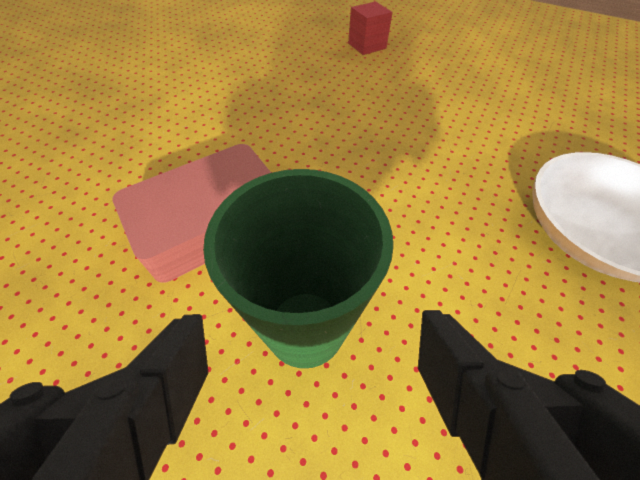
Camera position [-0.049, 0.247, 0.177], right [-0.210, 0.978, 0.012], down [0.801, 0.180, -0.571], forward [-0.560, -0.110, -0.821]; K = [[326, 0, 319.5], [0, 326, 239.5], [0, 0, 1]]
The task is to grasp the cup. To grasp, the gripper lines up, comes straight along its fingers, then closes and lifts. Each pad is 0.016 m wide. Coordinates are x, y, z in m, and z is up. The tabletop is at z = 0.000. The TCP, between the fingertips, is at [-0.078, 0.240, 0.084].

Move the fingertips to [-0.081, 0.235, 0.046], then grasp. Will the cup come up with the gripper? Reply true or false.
false

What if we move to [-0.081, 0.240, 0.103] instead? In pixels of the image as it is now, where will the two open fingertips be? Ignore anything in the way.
[189, 306] and [440, 301]

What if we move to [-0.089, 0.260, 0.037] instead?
[294, 363] and [441, 360]

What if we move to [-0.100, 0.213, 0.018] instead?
[209, 330] and [332, 327]

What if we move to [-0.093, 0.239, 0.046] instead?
[244, 336] and [394, 333]

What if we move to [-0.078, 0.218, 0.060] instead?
[165, 351] and [339, 347]

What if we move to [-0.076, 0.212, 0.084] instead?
[111, 330] and [322, 327]
